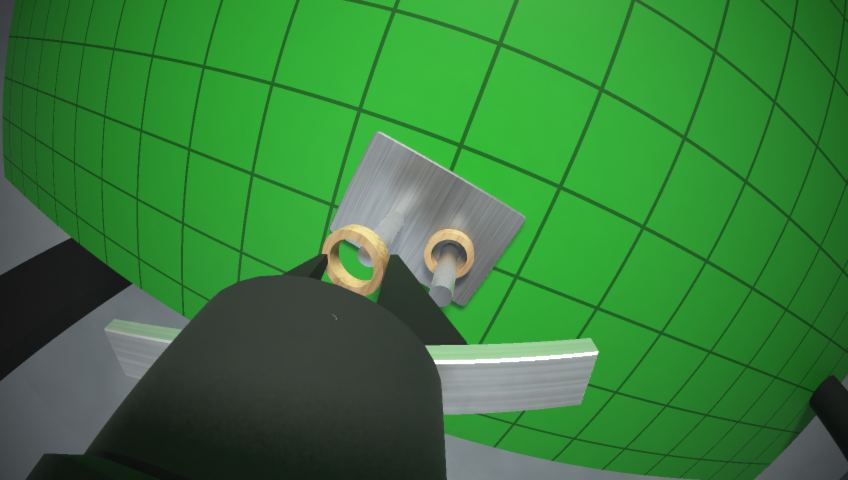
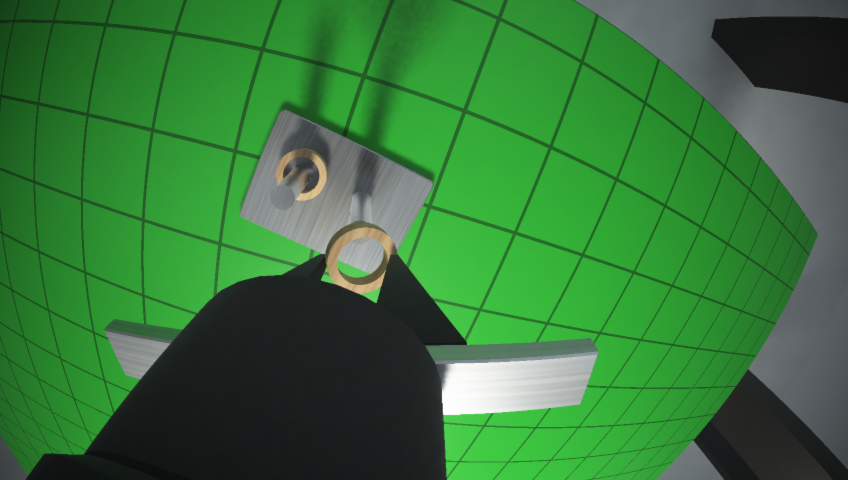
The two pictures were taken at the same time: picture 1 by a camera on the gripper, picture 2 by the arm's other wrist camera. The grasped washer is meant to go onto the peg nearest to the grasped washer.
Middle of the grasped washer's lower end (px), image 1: [359, 257]
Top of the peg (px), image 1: [369, 255]
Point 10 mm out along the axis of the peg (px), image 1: [361, 265]
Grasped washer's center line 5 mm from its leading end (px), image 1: [352, 262]
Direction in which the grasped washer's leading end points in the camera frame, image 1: [0.36, -0.32, 0.88]
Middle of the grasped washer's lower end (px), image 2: [359, 254]
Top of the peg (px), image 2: [359, 232]
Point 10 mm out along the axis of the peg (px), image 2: [359, 241]
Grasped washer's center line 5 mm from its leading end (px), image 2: [362, 260]
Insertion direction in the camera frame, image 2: [-0.15, -0.37, 0.92]
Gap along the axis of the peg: 12.3 mm
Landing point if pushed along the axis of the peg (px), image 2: [360, 242]
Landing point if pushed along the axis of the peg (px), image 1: [368, 245]
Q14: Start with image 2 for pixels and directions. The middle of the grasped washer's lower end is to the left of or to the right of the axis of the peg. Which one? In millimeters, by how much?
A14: Right, 0.4 mm
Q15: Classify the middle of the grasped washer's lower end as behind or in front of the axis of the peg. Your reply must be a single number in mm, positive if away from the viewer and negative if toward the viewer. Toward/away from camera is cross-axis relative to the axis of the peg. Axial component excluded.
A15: 4.6
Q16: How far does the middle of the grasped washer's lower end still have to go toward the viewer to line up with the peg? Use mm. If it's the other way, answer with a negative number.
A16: 4.6
